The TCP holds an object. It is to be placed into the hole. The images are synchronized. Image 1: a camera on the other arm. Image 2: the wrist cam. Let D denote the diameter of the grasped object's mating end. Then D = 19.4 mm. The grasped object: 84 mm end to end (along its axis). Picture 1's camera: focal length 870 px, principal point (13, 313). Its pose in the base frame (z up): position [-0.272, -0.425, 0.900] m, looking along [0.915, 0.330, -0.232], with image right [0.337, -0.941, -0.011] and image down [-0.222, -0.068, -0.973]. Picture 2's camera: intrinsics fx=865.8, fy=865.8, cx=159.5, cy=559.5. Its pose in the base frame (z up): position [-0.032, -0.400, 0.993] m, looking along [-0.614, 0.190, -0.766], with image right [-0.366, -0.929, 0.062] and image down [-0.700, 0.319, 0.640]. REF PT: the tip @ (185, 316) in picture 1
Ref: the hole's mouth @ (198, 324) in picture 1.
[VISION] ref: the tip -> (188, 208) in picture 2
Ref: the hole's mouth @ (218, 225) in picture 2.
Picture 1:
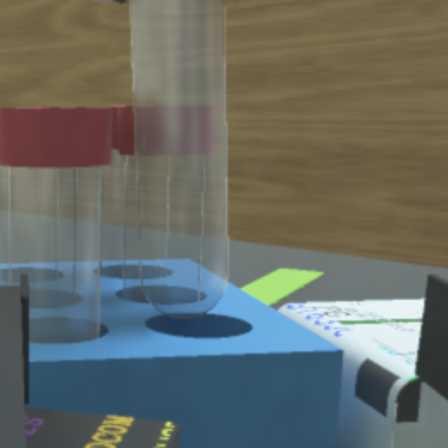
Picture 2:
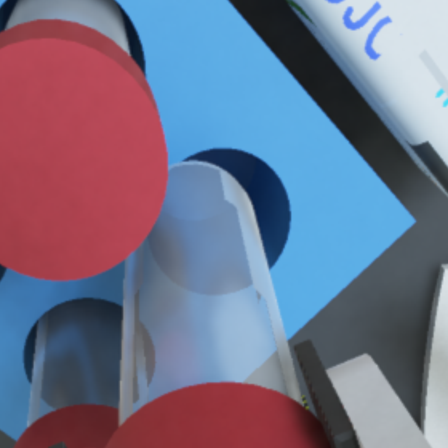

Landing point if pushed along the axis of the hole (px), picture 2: (188, 207)
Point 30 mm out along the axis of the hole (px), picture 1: (203, 187)
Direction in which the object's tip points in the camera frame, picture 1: [0.07, 0.97, 0.23]
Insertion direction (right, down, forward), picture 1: [0.01, 0.97, 0.23]
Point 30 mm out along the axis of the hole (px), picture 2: (244, 302)
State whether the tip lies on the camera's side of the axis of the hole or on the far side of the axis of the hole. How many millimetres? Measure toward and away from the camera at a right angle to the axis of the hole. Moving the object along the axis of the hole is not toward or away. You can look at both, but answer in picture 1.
Far side, 5 mm
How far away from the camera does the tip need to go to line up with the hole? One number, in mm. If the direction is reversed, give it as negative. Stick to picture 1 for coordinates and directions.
-5
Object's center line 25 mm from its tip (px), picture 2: (195, 275)
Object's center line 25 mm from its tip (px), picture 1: (182, 206)
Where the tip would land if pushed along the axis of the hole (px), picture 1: (184, 319)
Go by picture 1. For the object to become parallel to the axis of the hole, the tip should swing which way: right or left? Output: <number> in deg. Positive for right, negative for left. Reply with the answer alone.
-3
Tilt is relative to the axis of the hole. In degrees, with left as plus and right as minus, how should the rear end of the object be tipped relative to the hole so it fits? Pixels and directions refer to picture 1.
-3°
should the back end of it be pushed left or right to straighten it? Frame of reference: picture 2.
right
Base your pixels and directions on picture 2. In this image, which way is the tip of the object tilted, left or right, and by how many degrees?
Right, 3 degrees
